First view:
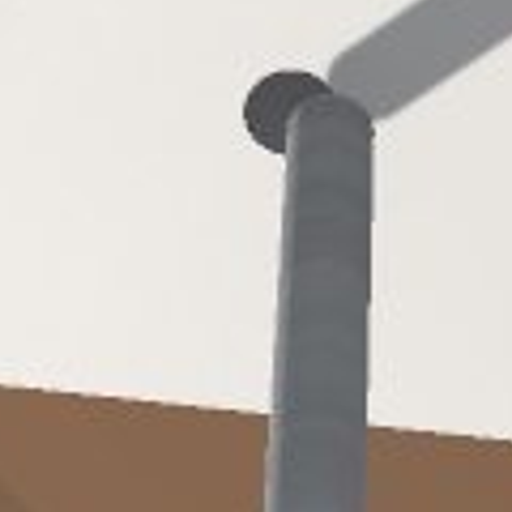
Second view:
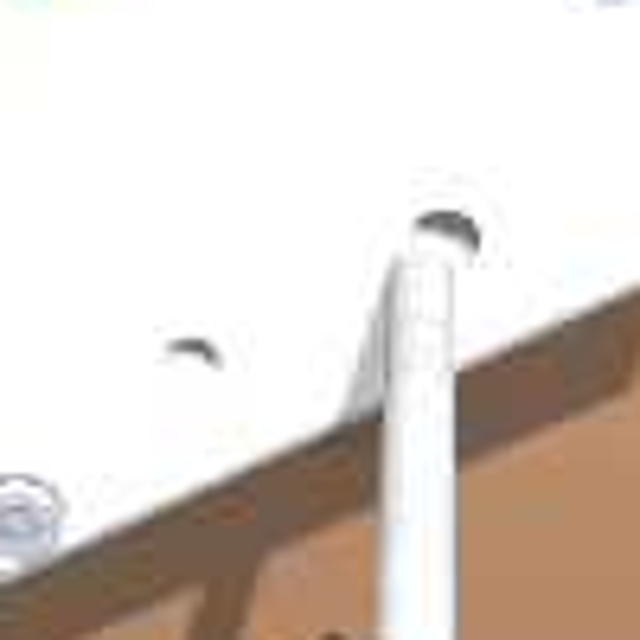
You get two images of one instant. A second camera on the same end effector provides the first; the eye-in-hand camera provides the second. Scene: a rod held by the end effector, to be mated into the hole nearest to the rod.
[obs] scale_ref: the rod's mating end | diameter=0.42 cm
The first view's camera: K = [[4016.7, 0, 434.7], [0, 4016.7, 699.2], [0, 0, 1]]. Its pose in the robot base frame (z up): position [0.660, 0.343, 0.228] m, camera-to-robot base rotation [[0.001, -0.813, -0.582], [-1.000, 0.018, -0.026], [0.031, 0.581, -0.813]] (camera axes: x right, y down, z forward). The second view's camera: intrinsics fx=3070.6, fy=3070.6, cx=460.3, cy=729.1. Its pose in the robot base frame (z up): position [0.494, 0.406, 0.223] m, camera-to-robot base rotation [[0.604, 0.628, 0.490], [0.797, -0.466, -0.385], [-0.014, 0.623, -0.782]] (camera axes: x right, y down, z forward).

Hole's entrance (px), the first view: [291, 112]
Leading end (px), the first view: [330, 132]
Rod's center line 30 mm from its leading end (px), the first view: [316, 473]
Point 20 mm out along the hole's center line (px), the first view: [292, 318]
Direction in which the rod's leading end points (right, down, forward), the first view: [0.00, -0.60, 0.80]
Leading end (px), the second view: [421, 277]
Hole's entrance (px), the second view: [444, 240]
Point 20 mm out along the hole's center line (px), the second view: [438, 411]
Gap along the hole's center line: 2.4 mm
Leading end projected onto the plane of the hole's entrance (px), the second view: [422, 258]
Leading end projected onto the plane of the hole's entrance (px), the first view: [330, 109]
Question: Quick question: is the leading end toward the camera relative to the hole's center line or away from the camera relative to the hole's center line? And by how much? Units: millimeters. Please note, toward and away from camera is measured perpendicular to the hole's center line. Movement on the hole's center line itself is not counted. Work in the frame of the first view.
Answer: Toward, 0.2 mm
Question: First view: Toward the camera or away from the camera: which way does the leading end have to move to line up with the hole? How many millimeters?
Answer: Away, 0.2 mm
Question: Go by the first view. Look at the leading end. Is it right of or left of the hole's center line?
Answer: Right
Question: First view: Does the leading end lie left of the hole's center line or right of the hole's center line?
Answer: Right
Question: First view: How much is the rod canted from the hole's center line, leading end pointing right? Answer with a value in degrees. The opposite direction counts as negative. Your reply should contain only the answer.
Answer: 1.8
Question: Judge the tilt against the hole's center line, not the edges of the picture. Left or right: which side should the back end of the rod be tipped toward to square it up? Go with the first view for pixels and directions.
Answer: Right
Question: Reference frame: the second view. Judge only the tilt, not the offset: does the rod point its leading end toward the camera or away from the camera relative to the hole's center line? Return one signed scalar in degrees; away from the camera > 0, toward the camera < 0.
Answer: 2.0
